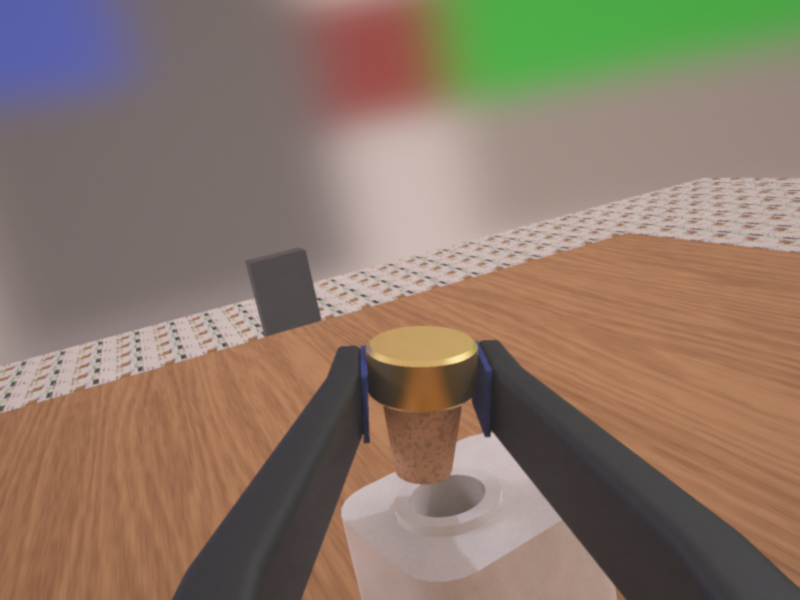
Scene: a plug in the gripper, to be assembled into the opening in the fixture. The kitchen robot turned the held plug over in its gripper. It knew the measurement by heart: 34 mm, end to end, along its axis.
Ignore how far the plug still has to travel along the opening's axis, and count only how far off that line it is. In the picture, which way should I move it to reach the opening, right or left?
right
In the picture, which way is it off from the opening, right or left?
left
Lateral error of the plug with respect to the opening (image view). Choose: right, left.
Left
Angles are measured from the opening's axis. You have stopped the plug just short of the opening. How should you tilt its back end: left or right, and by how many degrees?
Left, 9°
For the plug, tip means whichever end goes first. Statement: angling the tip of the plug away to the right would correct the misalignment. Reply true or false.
true
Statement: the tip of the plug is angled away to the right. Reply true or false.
false
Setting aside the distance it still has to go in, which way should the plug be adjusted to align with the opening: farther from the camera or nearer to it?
Farther
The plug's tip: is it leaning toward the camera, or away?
away
